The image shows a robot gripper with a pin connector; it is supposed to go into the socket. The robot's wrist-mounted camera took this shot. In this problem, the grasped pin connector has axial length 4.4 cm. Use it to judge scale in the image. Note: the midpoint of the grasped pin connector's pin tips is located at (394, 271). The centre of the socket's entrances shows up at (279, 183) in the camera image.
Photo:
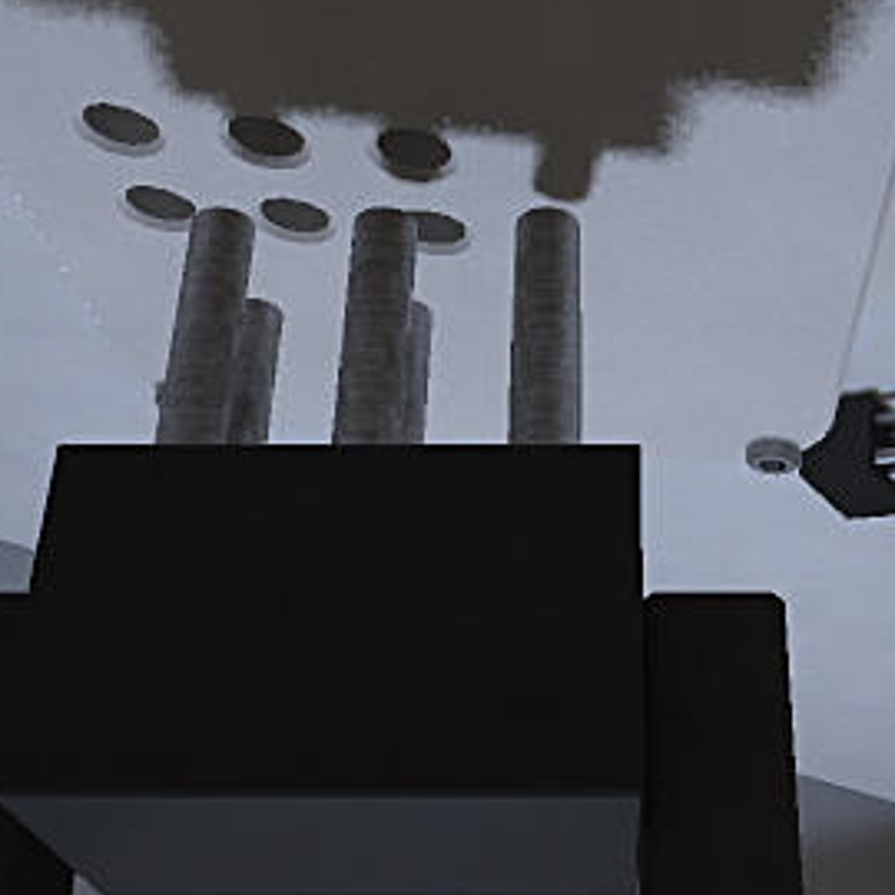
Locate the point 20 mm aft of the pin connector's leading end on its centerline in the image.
(375, 504)
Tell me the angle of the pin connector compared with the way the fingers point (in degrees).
0
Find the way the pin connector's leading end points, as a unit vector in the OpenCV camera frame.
[0.00, -0.85, 0.53]
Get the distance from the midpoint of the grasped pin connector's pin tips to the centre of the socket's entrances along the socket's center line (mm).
10.1
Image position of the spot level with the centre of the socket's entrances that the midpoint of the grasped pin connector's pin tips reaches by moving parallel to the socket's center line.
(416, 162)
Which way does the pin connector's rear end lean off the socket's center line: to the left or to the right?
right
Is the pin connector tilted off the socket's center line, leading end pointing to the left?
yes
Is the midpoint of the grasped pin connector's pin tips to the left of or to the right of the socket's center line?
right
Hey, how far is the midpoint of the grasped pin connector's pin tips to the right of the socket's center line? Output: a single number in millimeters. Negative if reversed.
+10.4
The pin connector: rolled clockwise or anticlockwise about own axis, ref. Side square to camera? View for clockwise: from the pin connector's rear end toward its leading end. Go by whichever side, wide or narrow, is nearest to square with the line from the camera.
anticlockwise
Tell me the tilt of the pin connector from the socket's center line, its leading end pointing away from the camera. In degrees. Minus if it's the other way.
+7
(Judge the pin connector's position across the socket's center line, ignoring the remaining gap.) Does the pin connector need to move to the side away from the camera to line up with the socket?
Yes
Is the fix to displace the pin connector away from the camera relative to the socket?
Yes
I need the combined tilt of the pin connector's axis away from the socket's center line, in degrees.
8
